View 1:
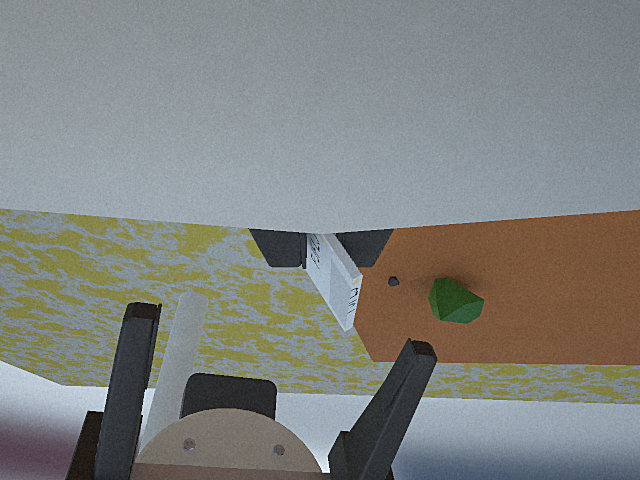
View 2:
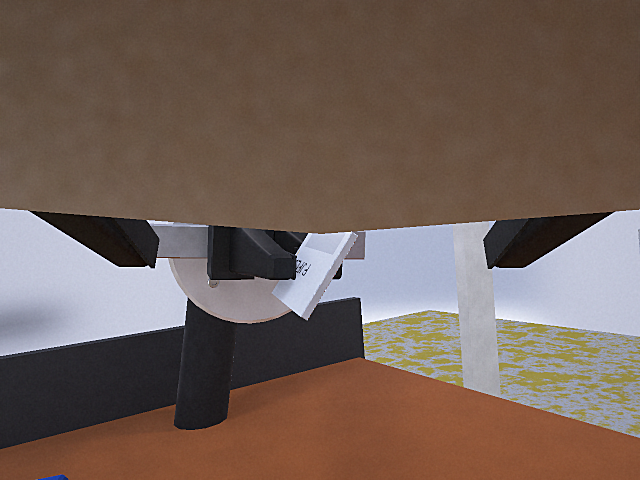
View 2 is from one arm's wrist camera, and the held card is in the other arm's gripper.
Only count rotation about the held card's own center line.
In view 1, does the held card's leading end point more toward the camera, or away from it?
away
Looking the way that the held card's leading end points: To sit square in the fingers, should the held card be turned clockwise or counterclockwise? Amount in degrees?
clockwise, 31°
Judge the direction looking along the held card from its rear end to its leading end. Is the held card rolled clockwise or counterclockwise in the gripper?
counterclockwise
